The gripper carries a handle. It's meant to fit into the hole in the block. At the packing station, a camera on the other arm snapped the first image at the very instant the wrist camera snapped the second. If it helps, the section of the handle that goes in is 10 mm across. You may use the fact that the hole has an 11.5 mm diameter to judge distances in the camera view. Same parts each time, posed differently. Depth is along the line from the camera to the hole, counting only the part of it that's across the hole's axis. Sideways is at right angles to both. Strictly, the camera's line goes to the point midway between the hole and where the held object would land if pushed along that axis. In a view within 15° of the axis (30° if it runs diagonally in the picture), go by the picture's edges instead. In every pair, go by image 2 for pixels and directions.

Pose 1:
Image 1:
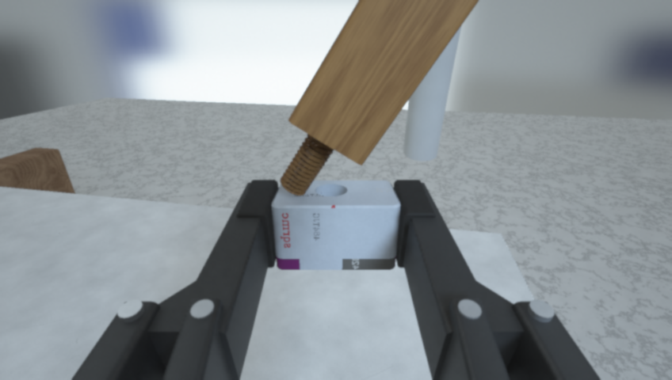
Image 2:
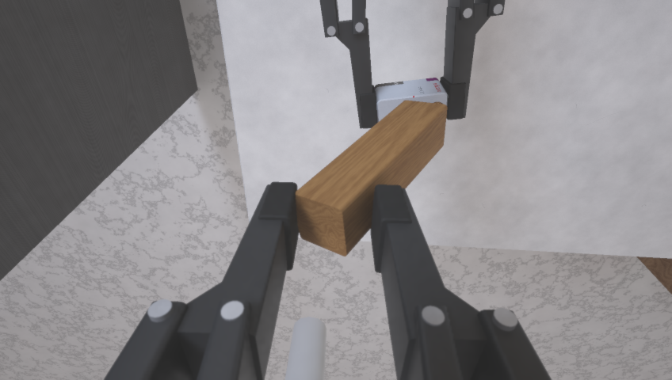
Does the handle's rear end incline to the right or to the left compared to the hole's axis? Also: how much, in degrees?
27.0° left
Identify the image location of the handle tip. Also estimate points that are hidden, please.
(437, 109)
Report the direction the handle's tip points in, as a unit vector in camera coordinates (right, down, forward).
[0.56, -0.50, 0.66]

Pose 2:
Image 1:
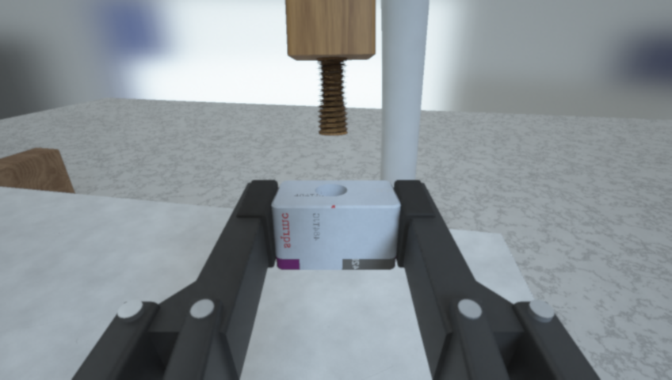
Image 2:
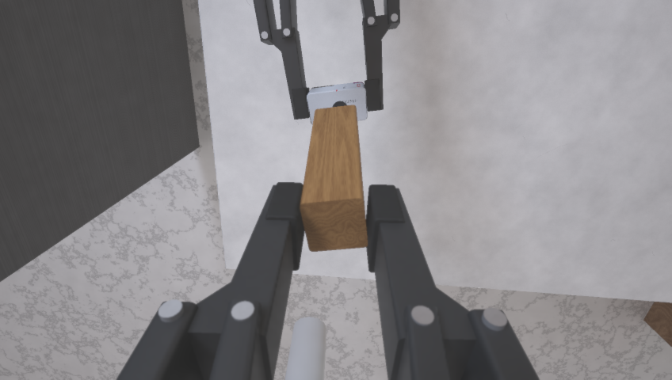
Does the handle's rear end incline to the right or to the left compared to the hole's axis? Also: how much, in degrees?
1.4° right
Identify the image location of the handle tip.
(337, 114)
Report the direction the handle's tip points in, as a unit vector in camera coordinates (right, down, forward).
[0.01, -0.52, 0.85]

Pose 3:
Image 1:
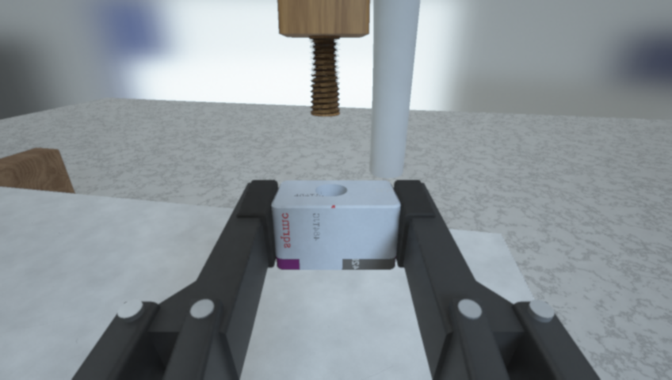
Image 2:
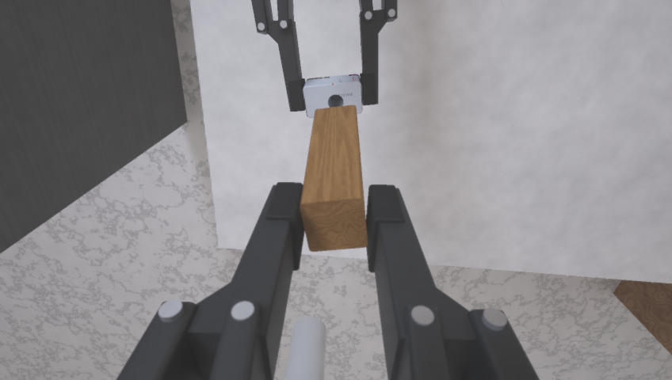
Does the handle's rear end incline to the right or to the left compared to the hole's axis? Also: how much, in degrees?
0.0°
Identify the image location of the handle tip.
(337, 114)
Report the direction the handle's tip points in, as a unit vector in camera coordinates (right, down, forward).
[0.01, -0.52, 0.85]

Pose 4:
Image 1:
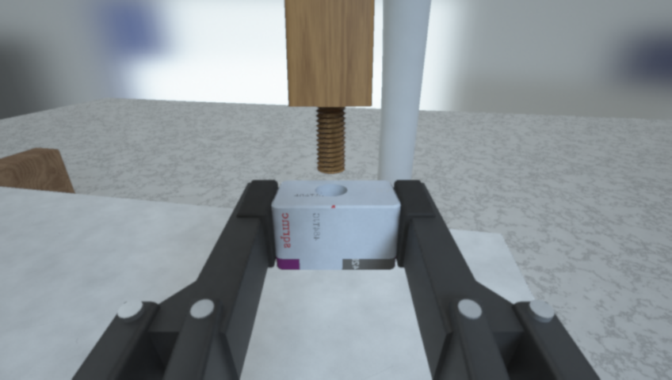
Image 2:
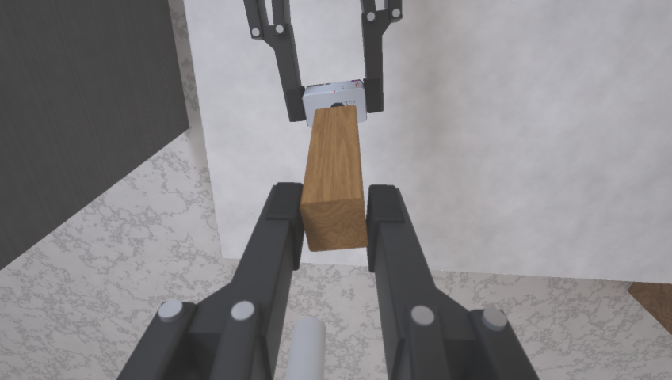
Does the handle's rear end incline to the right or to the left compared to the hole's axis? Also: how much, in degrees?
0.0°
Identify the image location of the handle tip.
(337, 114)
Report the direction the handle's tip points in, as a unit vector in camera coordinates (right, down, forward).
[0.01, -0.52, 0.85]

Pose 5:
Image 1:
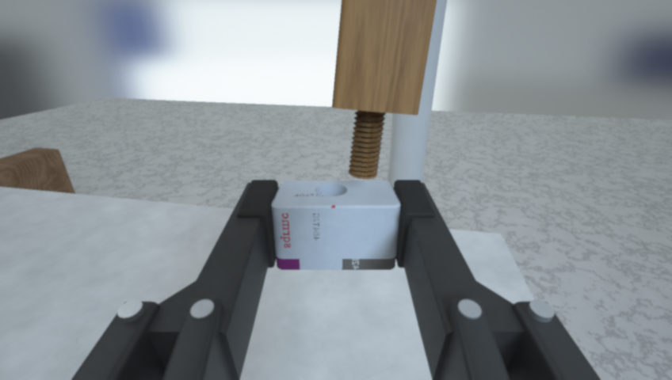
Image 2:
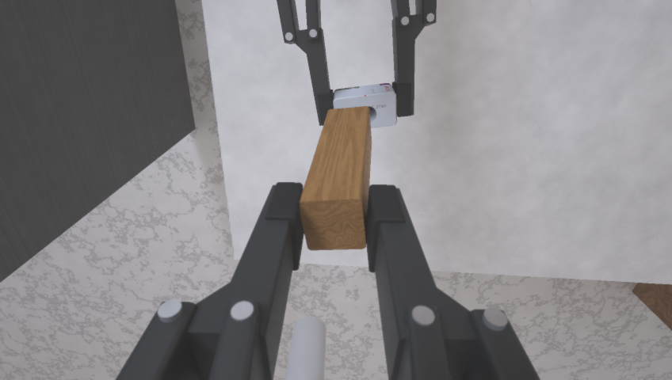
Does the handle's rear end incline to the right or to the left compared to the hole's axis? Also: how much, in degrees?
4.8° left
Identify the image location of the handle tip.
(352, 115)
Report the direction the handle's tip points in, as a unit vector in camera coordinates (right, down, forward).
[0.10, -0.52, 0.85]
